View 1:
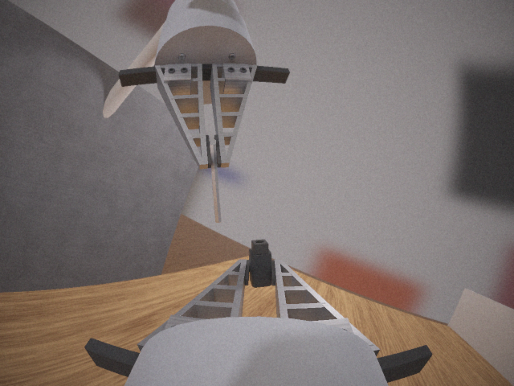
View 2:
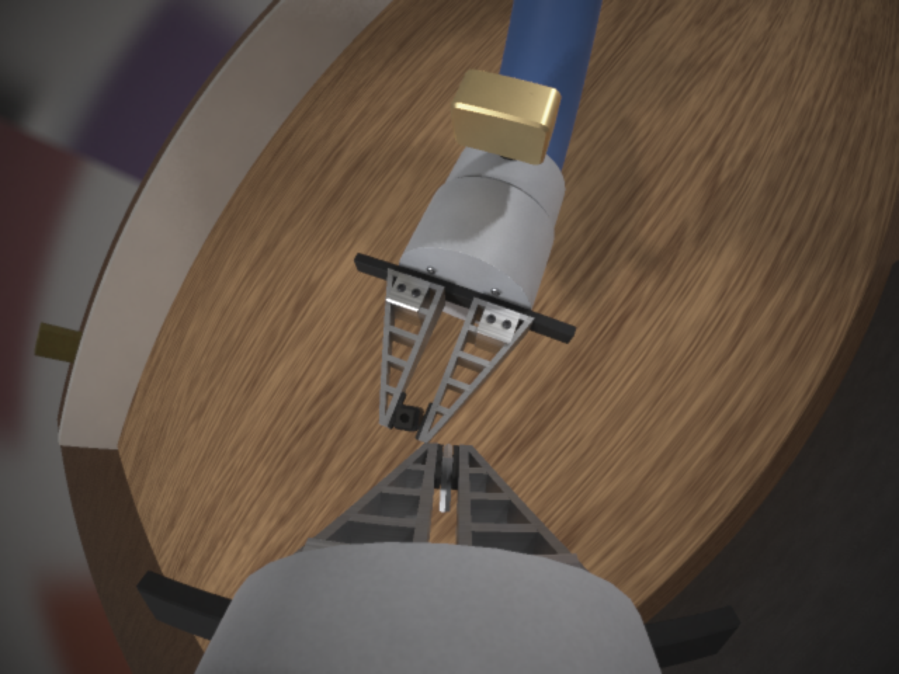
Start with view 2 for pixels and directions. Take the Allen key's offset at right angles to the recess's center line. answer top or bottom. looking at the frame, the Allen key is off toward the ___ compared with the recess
bottom
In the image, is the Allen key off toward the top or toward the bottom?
Bottom
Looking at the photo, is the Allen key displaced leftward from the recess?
No
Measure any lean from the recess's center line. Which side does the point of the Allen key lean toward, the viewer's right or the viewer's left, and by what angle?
The viewer's left, 2°
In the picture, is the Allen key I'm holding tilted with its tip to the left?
Yes
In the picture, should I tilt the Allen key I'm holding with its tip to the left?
No
